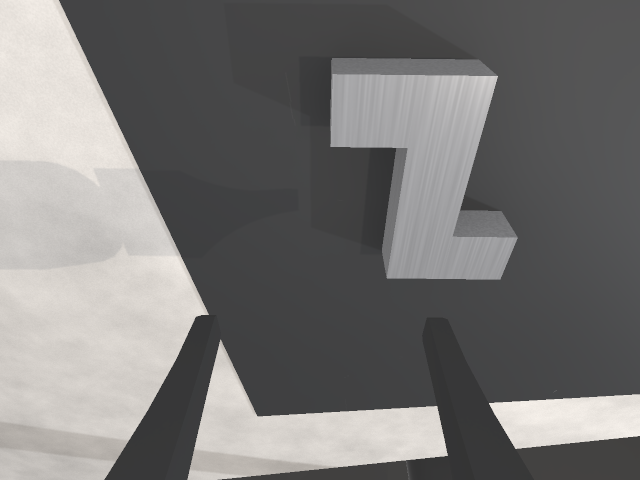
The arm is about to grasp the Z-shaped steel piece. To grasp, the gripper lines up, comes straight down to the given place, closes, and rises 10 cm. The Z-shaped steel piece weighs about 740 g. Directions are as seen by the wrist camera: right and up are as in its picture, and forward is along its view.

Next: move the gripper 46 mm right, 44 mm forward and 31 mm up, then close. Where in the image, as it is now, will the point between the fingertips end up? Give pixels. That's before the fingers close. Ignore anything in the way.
(427, 230)

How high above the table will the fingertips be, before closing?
29 mm

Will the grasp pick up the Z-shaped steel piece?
No

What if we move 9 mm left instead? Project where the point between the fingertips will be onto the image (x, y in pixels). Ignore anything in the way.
(294, 325)

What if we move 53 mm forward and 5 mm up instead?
(321, 288)

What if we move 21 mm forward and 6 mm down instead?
(321, 328)

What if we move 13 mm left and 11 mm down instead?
(279, 360)

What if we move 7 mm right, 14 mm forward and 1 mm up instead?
(340, 313)

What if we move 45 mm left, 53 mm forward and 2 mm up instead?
(222, 295)

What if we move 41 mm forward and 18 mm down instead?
(321, 347)

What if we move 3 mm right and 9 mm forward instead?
(330, 320)
